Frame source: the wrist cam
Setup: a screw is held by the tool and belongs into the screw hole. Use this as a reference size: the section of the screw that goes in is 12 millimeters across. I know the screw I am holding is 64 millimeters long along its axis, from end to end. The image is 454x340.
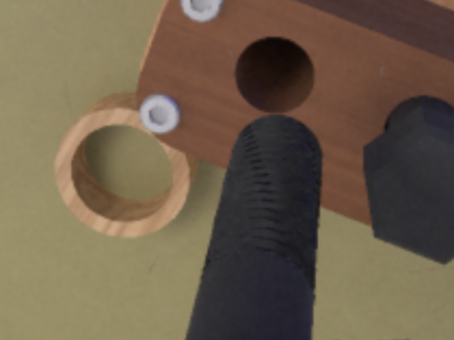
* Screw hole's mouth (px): (274, 75)
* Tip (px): (277, 154)
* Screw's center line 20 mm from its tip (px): (265, 234)
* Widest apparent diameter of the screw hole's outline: 80 px
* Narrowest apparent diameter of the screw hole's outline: 76 px
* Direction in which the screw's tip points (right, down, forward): [0.09, -0.29, 0.95]
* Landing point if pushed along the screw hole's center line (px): (294, 77)
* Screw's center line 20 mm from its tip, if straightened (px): (262, 221)

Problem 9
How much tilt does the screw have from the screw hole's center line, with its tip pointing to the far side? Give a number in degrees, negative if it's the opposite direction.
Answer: -4.2

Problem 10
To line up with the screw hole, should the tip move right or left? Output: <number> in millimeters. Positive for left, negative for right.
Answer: 3.3
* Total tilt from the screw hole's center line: 4.6°
